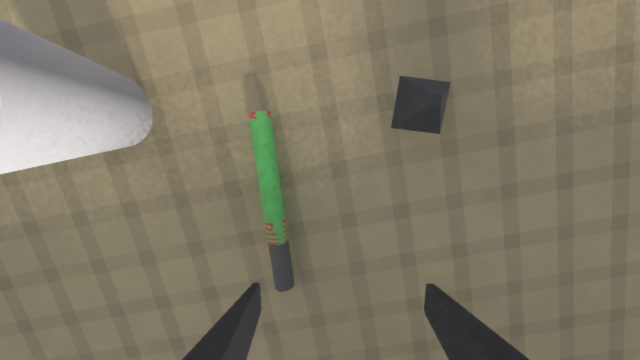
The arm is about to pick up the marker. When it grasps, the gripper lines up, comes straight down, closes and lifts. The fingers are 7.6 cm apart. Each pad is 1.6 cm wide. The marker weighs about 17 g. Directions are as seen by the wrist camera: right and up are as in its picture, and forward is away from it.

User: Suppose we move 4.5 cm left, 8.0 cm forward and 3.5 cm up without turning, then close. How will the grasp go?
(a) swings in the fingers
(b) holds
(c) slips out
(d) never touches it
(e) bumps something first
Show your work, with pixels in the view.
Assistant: Open fingertips: (229, 204) and (324, 204)
Their height above the table: 0.4 cm
Way in: clear.
The fingers overlap it by 1.2 cm from their tips.
Width at the pads: 1.6 cm
Once gripped, the pads press on it head-on.
Weight: about 17 g
Center of mass: (272, 205), 0.1 cm horizontally from the middle of where it's gripped
The pads can hold that.
Answer: b

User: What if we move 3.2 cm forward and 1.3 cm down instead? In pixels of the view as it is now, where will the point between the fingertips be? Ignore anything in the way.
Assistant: (337, 292)
